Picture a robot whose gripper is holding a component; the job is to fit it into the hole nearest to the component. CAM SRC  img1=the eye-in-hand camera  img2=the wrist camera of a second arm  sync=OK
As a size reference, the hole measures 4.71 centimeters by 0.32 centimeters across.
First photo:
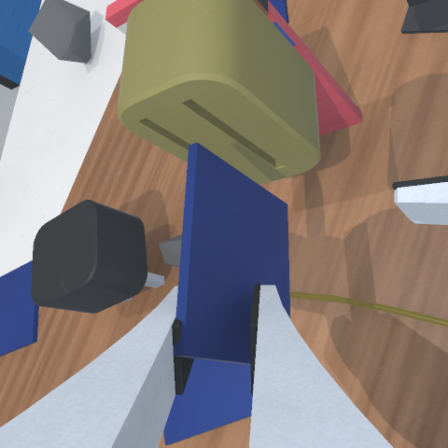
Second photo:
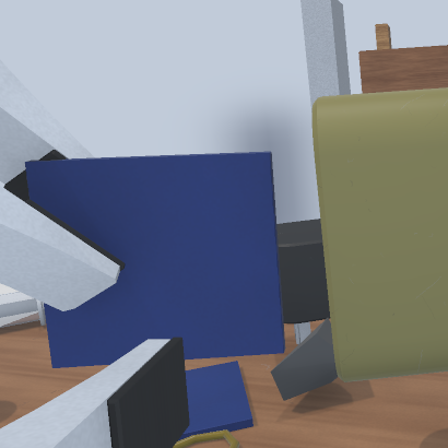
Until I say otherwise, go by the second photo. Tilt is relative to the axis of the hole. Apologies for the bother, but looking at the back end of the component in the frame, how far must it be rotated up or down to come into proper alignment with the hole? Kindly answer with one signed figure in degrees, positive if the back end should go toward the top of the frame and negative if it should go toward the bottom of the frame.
-2°
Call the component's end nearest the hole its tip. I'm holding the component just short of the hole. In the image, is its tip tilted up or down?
Down
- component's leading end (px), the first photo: (244, 178)
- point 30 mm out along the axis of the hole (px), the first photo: (239, 235)
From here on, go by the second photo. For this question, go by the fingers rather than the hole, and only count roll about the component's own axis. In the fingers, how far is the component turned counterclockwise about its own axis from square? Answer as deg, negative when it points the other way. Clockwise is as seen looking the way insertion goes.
+31
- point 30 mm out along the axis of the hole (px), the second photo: (193, 248)
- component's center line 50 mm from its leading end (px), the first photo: (241, 357)
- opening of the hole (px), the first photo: (239, 139)
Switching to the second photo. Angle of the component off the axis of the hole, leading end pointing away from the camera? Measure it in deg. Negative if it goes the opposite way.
+1
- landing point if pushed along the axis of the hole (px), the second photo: (329, 249)
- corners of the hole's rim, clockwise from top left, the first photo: (181, 104), (190, 100), (283, 166), (275, 168)
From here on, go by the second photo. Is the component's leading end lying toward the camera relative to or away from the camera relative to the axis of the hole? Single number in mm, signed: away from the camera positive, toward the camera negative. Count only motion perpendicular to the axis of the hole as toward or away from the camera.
+1
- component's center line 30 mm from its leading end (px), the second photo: (141, 261)
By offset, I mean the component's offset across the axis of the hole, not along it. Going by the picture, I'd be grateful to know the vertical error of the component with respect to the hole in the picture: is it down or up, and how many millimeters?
Down, 3 mm
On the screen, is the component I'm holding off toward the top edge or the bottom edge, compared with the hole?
bottom
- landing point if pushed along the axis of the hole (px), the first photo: (244, 143)
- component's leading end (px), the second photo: (278, 254)
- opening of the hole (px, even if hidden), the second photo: (327, 237)
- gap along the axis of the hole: 12 mm
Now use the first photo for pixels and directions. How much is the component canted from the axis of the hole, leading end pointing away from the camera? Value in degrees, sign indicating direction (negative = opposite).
+2
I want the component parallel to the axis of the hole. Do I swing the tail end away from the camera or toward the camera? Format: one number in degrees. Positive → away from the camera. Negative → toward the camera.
+2
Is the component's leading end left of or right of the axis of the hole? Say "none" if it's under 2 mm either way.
none
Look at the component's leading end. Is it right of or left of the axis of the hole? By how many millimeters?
right, 2 mm
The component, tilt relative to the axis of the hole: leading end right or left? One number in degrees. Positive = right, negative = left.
+1
